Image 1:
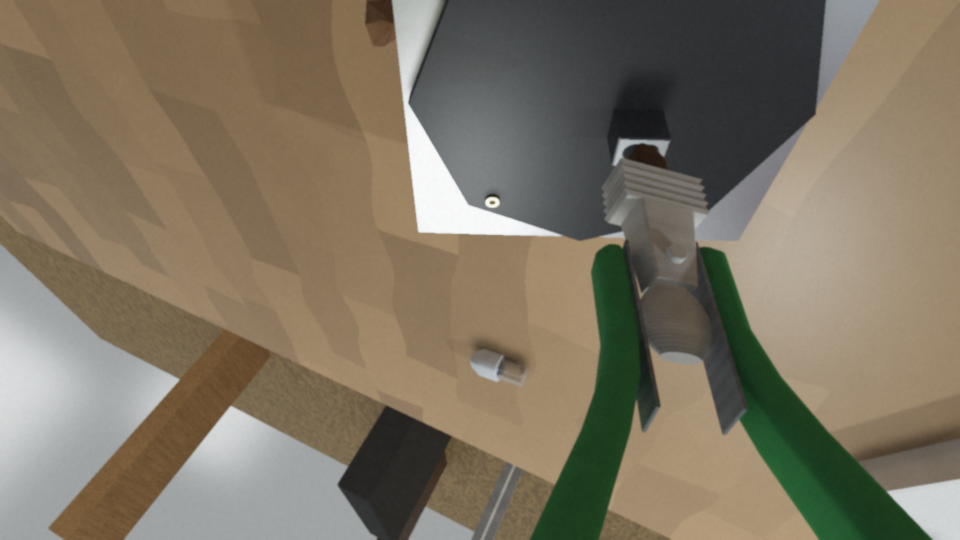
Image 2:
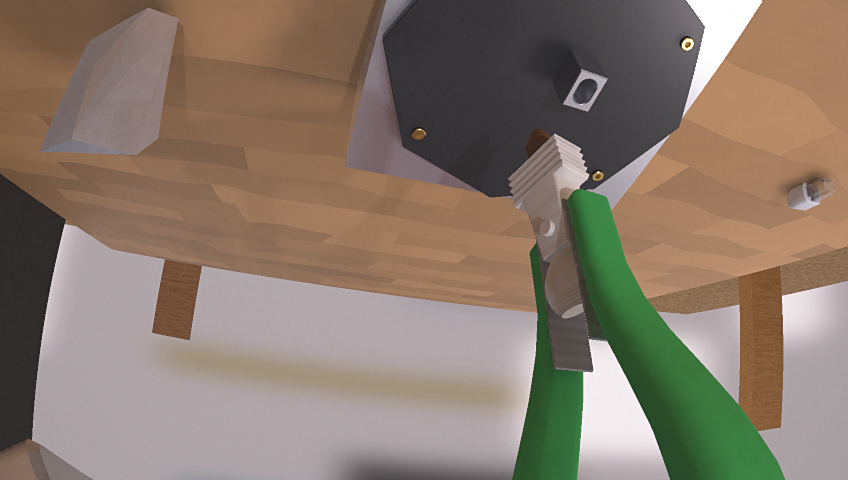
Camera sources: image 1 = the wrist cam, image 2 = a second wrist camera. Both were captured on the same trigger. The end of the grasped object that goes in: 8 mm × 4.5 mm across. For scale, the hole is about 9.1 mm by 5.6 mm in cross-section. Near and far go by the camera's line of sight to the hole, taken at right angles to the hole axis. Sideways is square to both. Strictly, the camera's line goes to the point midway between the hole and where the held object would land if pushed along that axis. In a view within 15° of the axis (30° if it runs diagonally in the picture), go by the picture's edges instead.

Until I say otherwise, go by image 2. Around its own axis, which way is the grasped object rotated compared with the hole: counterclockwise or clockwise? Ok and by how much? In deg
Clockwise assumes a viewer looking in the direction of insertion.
Clockwise, 14.6 degrees
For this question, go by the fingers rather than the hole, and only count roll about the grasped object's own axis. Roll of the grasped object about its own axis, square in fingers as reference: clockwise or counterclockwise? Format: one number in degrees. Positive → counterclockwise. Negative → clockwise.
-14.6
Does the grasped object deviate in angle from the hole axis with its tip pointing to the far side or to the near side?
Near side
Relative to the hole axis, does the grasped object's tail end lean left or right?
Left
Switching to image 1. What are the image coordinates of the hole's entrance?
(640, 153)
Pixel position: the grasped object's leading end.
(644, 148)
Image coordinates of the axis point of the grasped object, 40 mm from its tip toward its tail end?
(671, 305)
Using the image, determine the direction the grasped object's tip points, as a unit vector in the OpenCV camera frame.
[0.07, -0.79, 0.61]
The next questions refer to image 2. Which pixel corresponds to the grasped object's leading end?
(536, 133)
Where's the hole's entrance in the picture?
(584, 92)
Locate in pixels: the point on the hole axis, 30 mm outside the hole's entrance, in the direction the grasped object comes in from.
(616, 162)
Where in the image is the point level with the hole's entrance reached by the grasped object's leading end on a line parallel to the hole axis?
(523, 92)
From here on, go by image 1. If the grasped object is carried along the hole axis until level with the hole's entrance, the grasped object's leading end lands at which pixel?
(632, 94)
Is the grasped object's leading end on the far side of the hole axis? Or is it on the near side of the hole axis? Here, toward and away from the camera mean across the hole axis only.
Near side
